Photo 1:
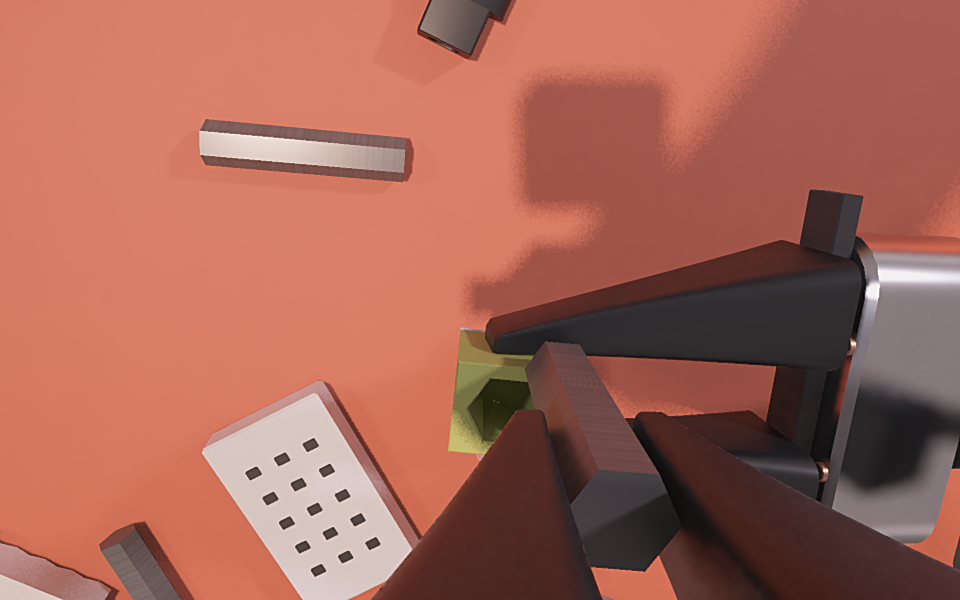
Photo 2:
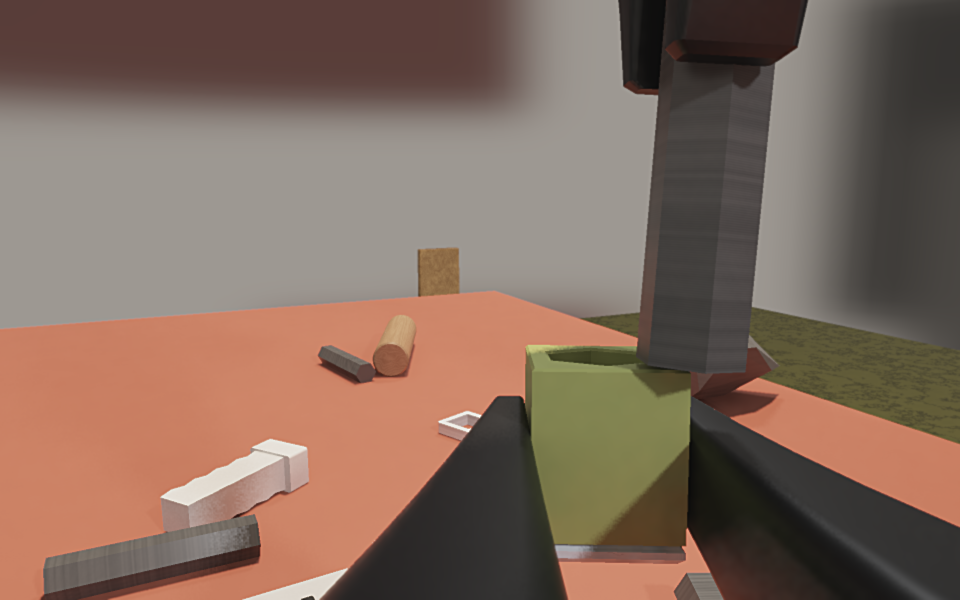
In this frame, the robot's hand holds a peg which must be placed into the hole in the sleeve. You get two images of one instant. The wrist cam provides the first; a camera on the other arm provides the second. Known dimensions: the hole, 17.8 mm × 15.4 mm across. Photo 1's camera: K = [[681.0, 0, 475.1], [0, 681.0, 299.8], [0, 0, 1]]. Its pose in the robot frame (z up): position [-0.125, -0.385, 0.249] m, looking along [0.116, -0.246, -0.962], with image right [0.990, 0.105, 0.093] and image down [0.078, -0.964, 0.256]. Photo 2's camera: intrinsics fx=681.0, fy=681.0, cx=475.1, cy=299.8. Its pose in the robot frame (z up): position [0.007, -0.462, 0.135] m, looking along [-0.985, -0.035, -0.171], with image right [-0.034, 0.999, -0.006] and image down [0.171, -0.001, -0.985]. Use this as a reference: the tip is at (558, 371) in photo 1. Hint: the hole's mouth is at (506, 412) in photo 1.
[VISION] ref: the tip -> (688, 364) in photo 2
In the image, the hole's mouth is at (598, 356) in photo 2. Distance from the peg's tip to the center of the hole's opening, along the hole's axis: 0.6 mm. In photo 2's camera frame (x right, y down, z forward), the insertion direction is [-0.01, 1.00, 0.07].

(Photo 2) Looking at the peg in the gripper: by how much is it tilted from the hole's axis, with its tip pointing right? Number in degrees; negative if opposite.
-3.4
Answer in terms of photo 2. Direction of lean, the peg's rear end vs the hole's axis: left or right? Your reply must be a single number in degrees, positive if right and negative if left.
3.4
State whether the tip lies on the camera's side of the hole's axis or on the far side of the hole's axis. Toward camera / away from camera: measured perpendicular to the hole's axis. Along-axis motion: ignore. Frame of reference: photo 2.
camera's side
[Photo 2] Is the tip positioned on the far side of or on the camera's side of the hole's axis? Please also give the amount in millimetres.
camera's side, 7.8 mm
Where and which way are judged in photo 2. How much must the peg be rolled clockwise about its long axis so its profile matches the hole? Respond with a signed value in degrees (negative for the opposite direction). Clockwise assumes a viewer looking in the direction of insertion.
0.8
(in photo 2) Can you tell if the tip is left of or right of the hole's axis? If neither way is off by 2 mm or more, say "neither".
right
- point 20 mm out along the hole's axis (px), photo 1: (510, 453)
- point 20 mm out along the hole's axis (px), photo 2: (600, 228)
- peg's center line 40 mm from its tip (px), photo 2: (714, 76)
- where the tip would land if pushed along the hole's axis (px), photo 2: (688, 368)
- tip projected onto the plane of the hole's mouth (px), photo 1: (558, 371)
